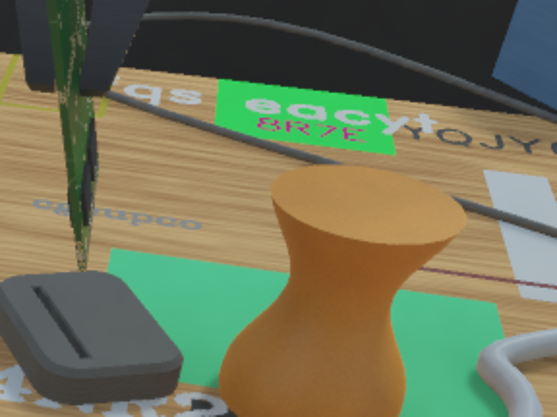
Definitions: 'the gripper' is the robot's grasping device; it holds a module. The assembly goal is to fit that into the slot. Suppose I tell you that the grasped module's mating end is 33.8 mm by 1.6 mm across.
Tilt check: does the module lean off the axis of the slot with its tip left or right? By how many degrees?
right, 12°

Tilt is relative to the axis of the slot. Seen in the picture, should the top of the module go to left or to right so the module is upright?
right

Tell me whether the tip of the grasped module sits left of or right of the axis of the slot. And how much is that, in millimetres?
right, 2 mm

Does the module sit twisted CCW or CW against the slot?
It sits twisted 25° CW.

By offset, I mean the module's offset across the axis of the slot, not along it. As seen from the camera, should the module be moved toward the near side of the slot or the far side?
far

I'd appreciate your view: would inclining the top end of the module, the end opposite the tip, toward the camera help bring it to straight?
No

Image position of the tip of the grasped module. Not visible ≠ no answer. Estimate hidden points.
(89, 218)

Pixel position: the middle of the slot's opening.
(60, 320)

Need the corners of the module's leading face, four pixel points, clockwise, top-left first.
(92, 167), (99, 167), (86, 272), (78, 273)

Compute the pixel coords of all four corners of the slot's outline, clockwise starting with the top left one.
(32, 286), (40, 286), (90, 356), (81, 357)

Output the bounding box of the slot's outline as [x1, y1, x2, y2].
[32, 286, 90, 357]

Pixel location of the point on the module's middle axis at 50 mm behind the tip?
(68, 17)

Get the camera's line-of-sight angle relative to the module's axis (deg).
49°

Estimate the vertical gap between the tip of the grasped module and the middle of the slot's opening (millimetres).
28 mm

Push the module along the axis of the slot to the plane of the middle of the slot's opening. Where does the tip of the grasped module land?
(68, 332)
